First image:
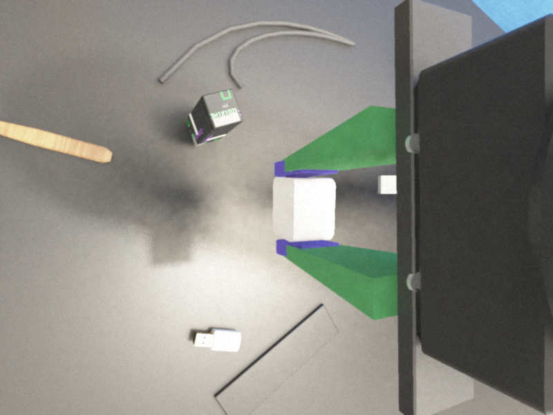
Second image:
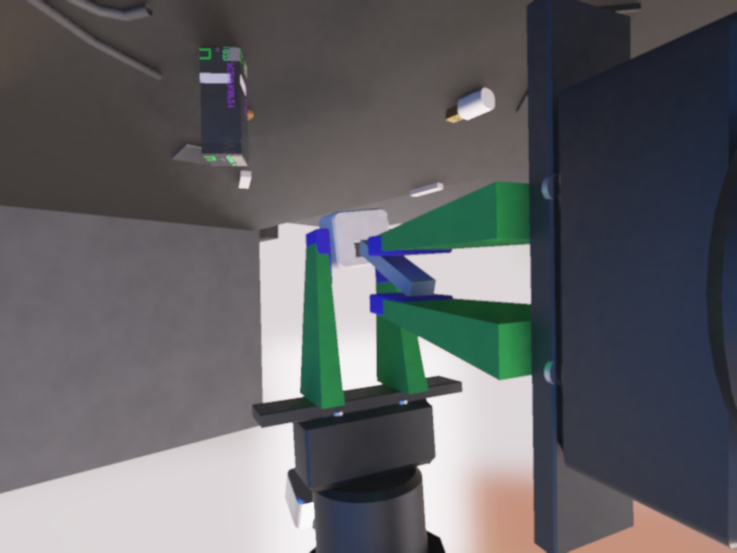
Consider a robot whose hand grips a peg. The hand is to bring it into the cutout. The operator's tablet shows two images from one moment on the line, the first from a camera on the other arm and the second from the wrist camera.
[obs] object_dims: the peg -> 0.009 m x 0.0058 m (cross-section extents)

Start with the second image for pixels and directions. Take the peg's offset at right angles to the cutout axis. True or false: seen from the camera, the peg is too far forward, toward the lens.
True

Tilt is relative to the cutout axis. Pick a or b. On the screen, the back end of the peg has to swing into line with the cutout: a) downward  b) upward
b
